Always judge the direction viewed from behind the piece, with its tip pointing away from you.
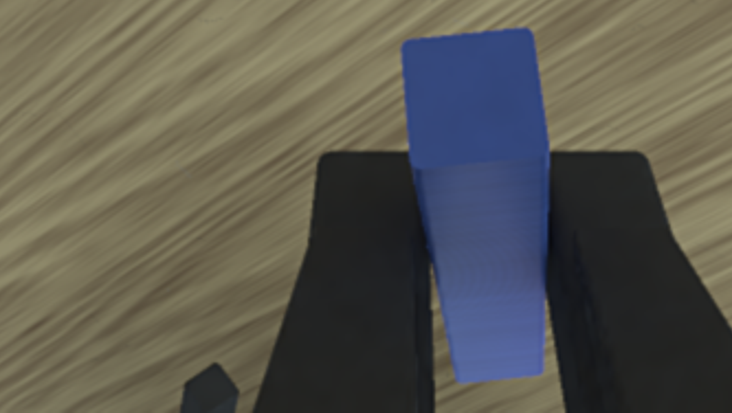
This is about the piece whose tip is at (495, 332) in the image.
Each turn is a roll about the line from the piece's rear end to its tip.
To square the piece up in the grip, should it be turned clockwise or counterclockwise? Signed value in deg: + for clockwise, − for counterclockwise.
+5
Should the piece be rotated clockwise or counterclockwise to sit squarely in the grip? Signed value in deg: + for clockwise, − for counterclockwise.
+5
